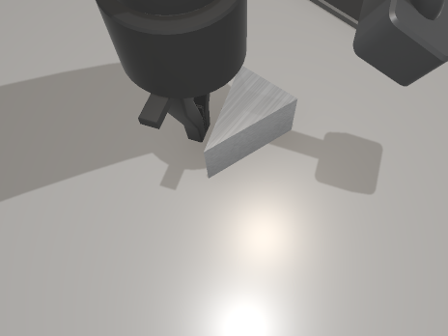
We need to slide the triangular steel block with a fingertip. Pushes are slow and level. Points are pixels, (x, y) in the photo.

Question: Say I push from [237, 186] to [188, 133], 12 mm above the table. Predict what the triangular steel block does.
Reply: It slides, and turns clockwise by about 50° (seen from above).
